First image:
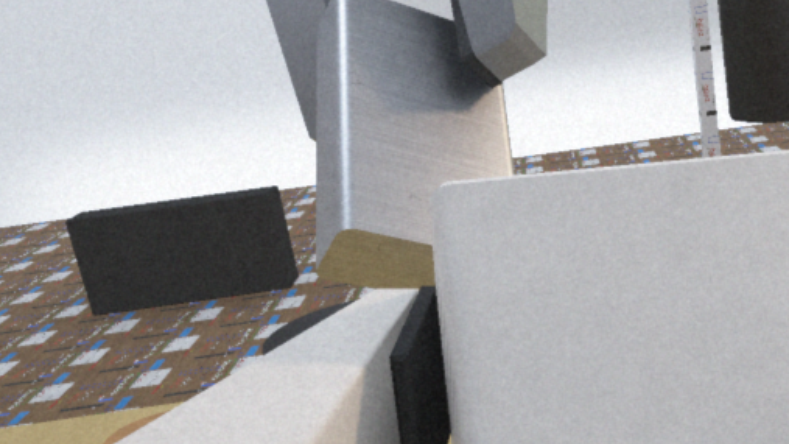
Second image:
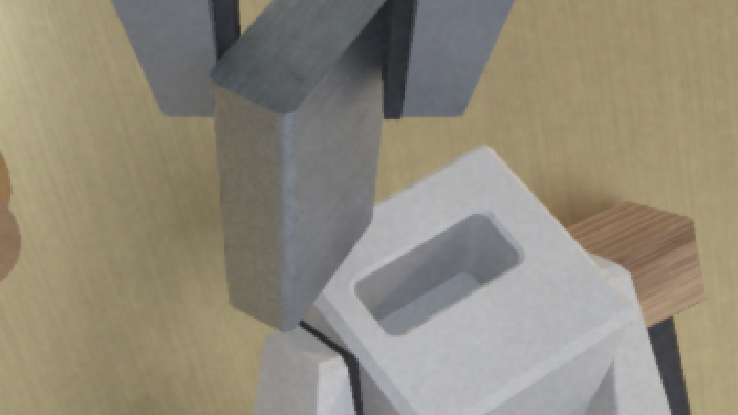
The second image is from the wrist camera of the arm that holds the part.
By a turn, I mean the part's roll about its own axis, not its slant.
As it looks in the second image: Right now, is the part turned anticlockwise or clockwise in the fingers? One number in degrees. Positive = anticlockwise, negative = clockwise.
-31
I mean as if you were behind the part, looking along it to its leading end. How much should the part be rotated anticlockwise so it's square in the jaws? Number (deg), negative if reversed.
31
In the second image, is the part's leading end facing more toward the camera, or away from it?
Away
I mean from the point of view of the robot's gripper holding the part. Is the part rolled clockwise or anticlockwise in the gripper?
Clockwise
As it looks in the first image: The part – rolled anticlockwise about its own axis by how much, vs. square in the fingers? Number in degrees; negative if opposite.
31
